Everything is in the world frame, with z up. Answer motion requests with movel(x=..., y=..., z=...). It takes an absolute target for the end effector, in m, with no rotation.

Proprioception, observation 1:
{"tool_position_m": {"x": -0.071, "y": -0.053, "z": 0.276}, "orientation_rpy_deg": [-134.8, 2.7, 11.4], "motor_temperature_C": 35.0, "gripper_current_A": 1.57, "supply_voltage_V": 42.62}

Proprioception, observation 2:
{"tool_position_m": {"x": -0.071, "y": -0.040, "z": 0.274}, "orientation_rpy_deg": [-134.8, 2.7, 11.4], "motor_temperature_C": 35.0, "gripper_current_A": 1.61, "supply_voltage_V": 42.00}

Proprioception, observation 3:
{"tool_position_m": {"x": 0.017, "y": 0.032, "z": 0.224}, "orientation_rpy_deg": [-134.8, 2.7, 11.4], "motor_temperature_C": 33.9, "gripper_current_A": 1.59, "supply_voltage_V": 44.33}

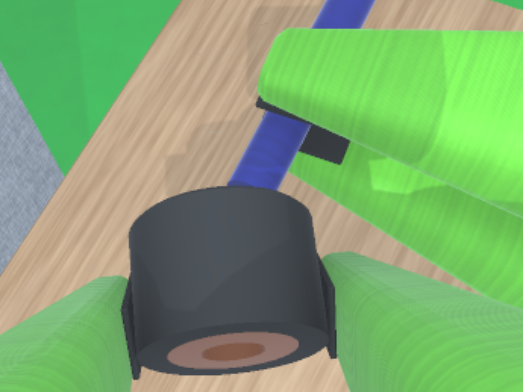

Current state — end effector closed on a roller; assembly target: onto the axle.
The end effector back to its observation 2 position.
movel(x=-0.071, y=-0.040, z=0.274)

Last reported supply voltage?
44.33 V
